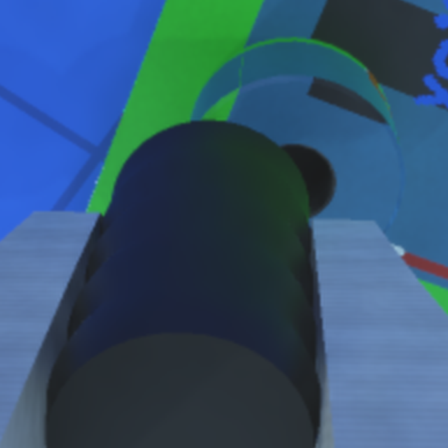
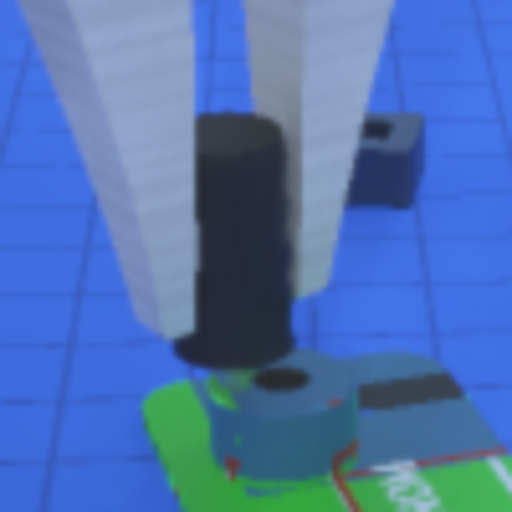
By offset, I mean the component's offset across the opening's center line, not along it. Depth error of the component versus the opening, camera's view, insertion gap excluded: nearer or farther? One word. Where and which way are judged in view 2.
nearer

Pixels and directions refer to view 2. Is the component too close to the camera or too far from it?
Too close

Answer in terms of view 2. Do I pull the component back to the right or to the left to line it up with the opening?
right
